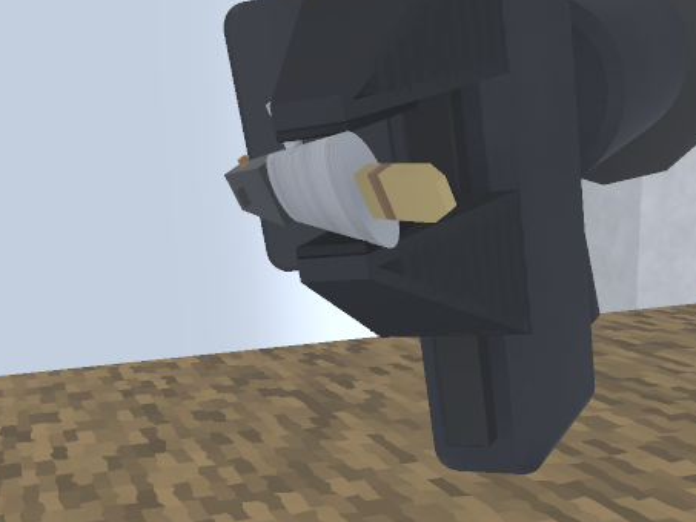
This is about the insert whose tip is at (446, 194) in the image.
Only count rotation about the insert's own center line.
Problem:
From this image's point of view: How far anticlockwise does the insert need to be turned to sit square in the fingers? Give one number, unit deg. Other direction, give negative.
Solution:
-18
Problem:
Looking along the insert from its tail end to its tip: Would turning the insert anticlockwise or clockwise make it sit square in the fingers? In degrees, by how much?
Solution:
18° anticlockwise
